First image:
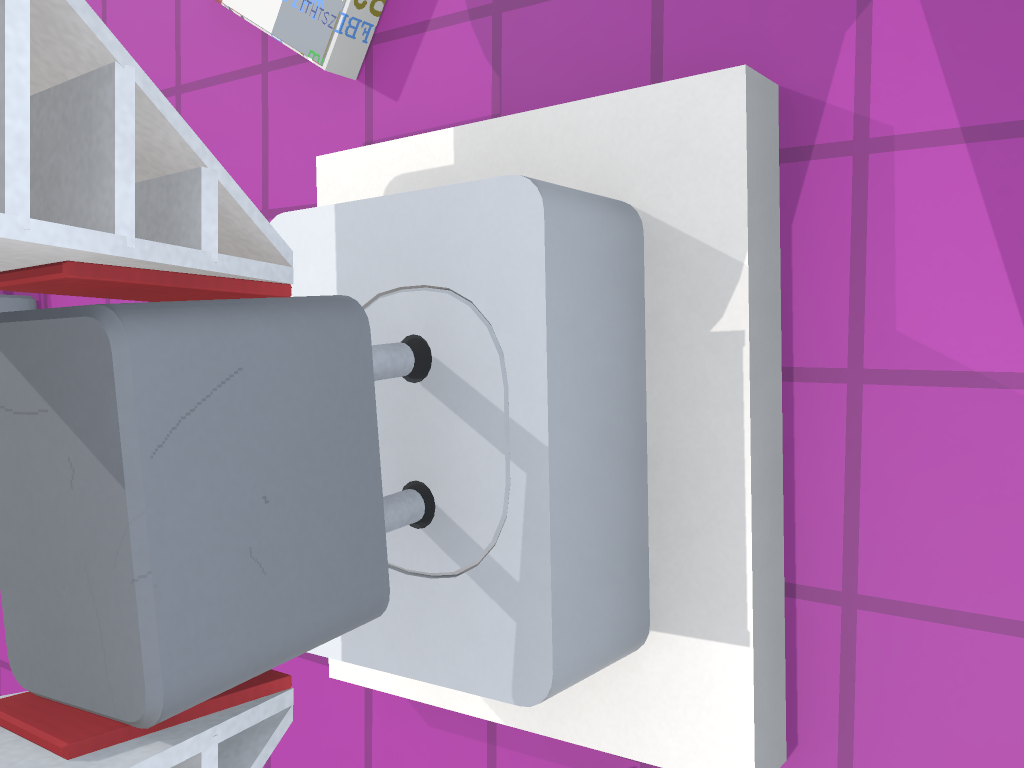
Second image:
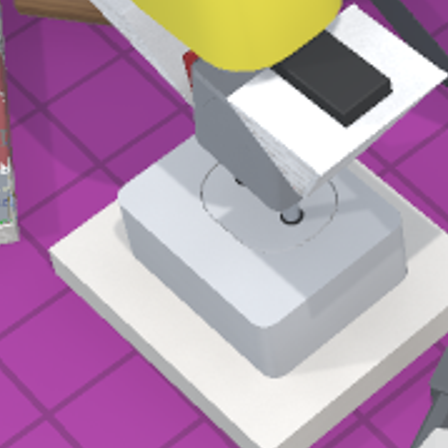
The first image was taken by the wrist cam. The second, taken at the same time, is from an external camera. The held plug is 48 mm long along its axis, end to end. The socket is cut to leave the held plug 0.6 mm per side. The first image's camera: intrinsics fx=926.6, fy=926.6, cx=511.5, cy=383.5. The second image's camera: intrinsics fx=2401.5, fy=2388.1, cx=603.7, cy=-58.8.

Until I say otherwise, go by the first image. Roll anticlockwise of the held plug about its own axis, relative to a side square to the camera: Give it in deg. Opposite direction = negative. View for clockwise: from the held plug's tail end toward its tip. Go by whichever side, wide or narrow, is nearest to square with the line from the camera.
-12

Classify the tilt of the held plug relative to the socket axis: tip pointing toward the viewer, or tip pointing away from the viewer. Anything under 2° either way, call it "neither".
Away

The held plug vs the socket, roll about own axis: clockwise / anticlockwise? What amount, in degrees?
0°

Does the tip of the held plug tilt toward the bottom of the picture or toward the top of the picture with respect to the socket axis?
Up

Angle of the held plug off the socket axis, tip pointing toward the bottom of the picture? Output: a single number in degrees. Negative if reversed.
-5

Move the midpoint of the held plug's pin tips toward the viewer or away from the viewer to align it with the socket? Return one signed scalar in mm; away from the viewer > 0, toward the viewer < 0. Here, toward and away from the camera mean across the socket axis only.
0

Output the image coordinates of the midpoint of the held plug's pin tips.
(408, 432)

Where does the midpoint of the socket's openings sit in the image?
(415, 431)

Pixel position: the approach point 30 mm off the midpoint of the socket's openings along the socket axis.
(220, 453)

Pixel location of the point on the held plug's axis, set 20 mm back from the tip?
(295, 459)

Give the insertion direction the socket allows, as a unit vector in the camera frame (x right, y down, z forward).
[0.59, -0.03, 0.81]

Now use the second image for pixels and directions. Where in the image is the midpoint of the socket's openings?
(269, 196)

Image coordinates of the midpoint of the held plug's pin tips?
(268, 194)

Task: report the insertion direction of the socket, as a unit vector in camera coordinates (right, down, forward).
[0.01, 0.68, 0.73]

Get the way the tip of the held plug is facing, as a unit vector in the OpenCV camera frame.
[-0.08, 0.67, 0.73]

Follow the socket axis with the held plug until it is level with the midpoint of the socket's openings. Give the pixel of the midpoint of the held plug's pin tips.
(268, 196)

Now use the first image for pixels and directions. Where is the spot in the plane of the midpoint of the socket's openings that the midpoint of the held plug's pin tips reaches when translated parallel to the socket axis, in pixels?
(414, 431)

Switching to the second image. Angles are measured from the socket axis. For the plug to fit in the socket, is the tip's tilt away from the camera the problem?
Yes

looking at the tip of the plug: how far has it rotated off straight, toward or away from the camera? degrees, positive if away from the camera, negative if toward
+2°
